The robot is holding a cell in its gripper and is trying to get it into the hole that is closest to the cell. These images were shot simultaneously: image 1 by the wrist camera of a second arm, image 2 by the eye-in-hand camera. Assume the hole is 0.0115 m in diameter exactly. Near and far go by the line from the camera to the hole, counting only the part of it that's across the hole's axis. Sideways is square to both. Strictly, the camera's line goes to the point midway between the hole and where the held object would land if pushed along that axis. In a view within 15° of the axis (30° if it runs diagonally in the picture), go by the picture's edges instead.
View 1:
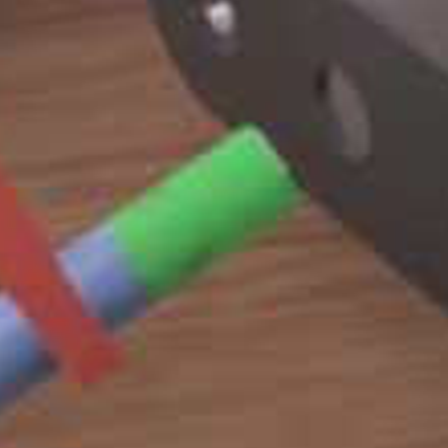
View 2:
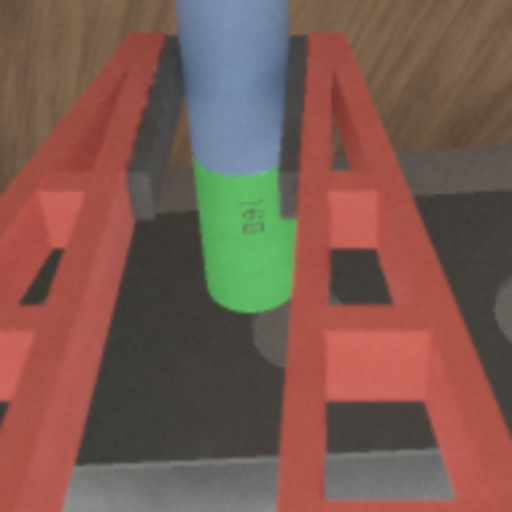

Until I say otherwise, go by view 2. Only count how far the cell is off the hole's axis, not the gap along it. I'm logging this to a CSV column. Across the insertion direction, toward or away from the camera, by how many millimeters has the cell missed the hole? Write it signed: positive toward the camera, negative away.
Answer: -2
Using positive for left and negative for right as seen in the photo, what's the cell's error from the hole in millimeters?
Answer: +3 mm
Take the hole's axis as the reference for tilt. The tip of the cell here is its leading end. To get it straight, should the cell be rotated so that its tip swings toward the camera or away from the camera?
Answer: Away from the camera
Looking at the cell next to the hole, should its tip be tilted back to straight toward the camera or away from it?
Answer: Its tip should be tilted back away from the camera.
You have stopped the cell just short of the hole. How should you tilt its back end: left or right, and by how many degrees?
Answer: Left, 13°
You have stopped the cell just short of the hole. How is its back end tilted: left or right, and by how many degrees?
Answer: Right, 13°
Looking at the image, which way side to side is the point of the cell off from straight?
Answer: Left
